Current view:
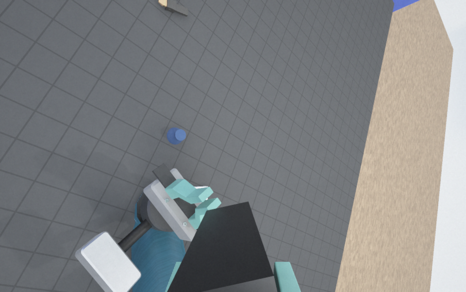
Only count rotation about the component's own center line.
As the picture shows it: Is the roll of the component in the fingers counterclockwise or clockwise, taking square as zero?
Counterclockwise
